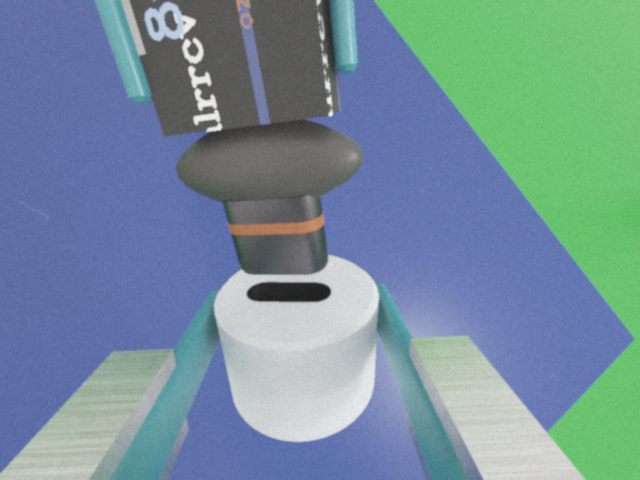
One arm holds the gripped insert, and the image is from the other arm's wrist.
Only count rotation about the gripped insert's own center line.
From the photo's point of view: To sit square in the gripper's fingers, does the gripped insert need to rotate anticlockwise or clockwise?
anticlockwise
